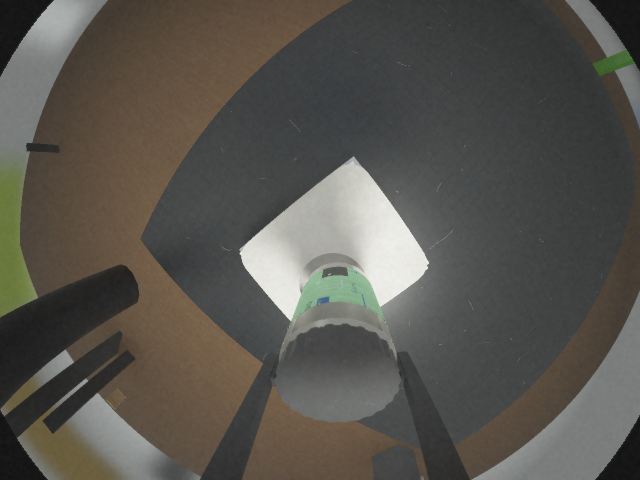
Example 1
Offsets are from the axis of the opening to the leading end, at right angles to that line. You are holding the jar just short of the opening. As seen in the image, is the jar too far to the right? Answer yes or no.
Yes
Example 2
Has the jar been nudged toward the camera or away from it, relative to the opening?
Toward it
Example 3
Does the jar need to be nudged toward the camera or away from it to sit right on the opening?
Away from it
